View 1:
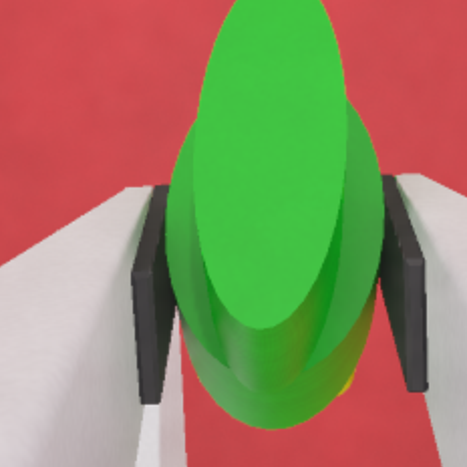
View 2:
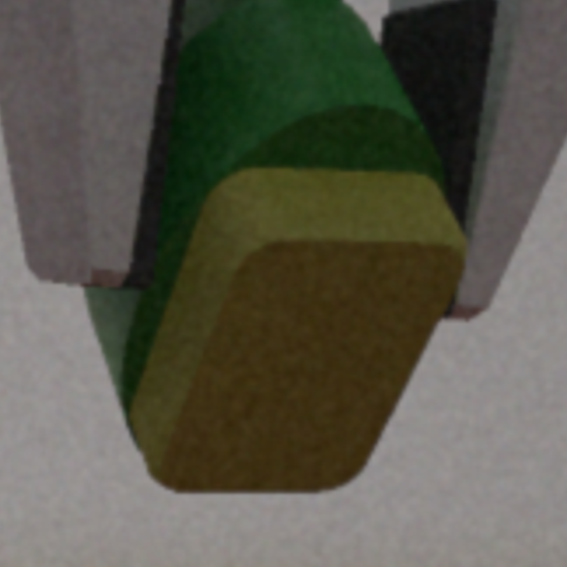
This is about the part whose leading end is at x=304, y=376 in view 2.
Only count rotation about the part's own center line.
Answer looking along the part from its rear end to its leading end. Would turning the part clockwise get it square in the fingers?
no
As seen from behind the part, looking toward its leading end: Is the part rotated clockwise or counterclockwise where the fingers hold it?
clockwise
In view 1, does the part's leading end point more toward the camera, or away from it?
away
